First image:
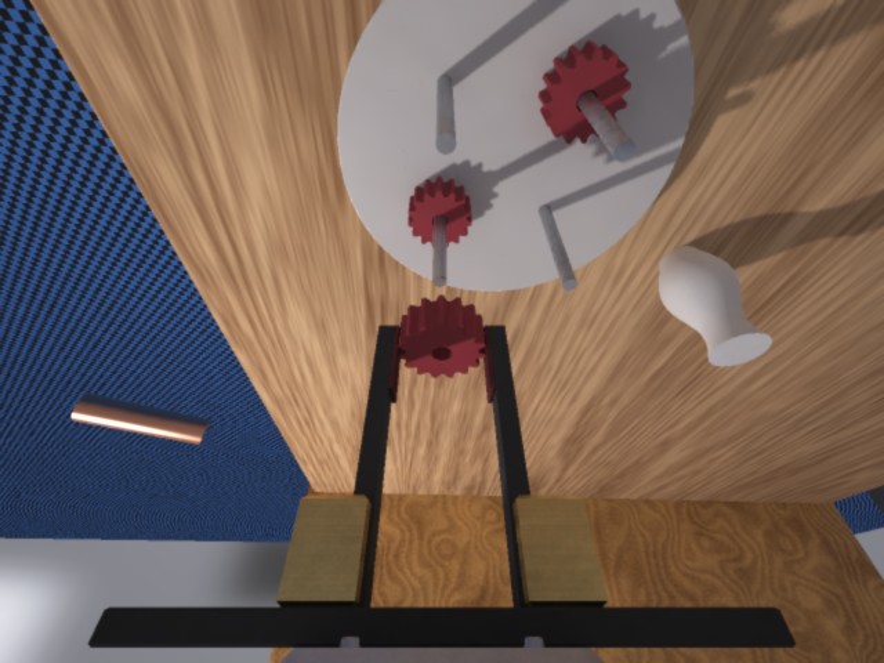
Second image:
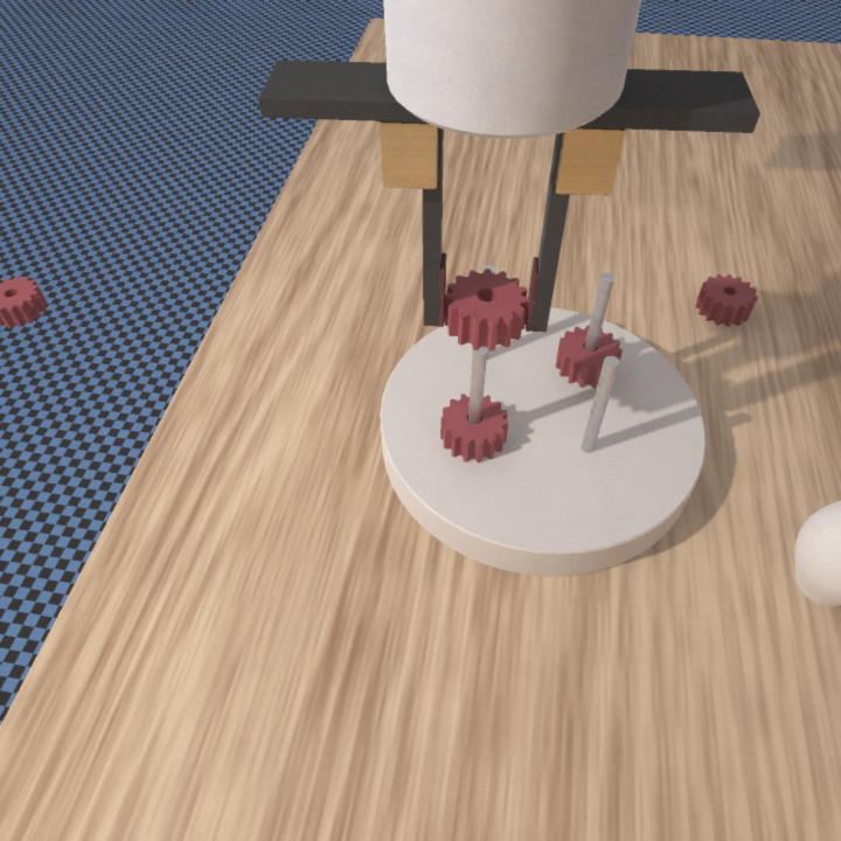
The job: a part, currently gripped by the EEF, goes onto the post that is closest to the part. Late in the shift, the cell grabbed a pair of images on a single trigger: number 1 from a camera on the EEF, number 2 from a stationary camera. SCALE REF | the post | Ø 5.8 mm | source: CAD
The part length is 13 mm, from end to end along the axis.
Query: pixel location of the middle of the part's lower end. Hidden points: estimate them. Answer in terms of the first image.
(441, 324)
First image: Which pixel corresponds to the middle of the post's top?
(439, 281)
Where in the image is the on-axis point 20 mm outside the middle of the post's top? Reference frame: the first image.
(439, 319)
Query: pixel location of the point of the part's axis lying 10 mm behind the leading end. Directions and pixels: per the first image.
(442, 346)
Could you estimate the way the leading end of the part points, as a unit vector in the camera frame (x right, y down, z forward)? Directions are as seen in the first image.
[-0.01, -0.76, 0.65]
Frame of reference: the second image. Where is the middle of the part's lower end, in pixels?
(484, 323)
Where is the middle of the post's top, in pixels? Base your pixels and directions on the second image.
(480, 350)
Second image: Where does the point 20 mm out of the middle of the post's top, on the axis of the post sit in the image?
(483, 311)
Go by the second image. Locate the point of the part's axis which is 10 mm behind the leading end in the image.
(486, 302)
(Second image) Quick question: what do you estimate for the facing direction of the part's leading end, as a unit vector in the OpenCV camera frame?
[0.01, 0.64, 0.77]
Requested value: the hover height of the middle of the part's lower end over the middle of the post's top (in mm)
18.3
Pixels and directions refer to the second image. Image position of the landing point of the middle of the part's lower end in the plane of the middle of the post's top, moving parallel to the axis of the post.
(481, 358)
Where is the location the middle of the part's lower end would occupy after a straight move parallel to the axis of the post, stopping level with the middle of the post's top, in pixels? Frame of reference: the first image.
(441, 290)
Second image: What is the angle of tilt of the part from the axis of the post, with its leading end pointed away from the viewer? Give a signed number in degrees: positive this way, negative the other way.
0.0
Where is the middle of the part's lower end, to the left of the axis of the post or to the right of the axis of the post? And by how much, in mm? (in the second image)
0.9 mm right
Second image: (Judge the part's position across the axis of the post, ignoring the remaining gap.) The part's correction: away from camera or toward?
Away from the camera.
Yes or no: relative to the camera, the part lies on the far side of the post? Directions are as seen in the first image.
Yes
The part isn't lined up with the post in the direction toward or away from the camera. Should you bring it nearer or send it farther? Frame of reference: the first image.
Nearer
